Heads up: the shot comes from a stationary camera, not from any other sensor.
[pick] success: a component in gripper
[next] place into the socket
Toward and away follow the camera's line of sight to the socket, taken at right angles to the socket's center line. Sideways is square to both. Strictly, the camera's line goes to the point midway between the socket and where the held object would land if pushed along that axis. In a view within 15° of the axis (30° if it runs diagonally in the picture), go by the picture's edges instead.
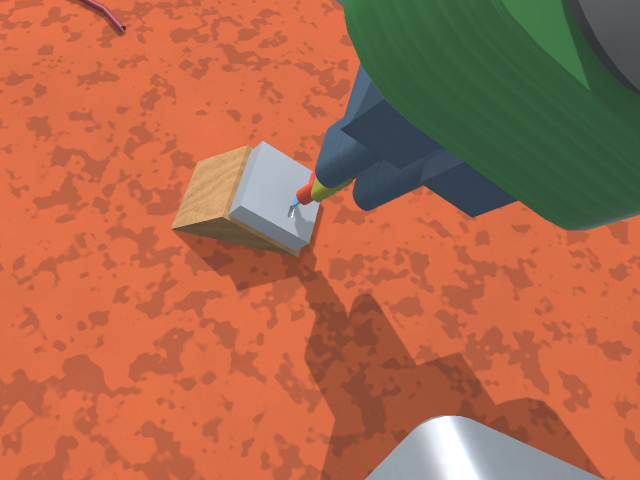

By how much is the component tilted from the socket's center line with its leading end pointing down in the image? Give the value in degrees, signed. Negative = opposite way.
-1
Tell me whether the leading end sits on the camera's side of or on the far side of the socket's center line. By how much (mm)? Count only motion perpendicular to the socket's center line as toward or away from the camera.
Far side, 3.3 mm
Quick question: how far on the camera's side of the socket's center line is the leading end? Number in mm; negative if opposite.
-3.3
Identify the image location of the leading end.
(294, 202)
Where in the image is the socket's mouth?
(291, 212)
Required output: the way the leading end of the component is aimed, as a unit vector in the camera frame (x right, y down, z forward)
[-0.58, 0.29, 0.76]
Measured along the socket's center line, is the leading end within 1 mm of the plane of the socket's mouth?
Yes
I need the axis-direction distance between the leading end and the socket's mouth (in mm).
0.2 mm
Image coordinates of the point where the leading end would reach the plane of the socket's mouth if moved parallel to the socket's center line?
(293, 202)
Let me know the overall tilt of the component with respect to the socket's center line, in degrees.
1°
